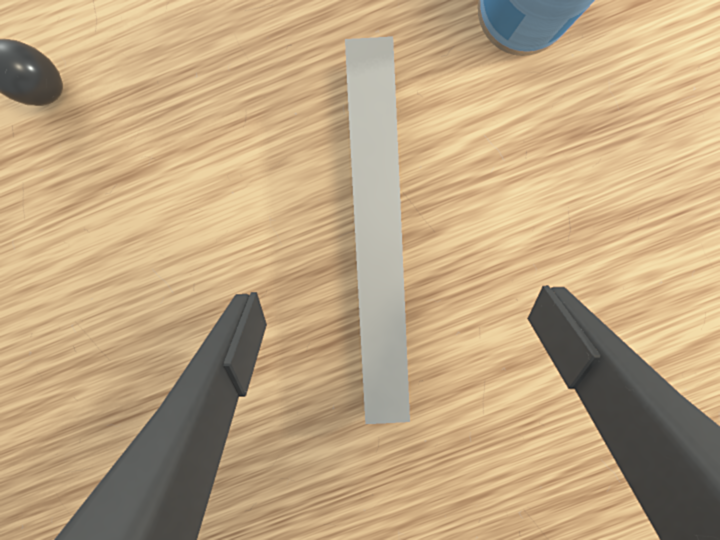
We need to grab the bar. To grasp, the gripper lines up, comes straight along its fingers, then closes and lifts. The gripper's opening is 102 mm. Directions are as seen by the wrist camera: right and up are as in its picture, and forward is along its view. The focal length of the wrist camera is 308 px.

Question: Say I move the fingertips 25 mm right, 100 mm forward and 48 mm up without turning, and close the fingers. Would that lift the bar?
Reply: Yes
